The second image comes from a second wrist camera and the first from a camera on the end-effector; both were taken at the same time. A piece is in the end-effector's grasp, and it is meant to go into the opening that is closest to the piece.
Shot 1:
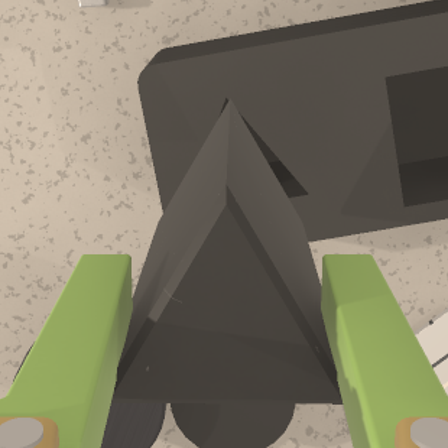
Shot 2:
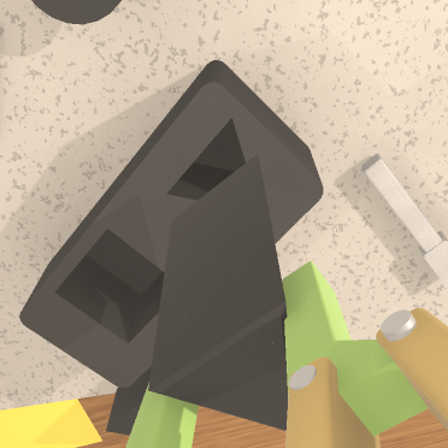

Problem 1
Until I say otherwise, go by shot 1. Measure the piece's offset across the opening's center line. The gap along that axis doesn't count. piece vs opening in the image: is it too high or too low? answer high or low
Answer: high
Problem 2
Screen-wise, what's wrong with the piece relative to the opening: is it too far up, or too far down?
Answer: It's too far up on the screen.
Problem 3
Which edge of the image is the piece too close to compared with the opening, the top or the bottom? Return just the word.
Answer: top
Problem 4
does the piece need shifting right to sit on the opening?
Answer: yes
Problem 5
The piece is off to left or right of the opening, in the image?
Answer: Left
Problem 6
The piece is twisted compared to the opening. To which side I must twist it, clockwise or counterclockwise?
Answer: Counterclockwise
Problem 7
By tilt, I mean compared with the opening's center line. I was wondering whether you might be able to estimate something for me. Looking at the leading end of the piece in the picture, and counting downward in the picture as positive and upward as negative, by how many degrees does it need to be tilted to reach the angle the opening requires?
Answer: -2°
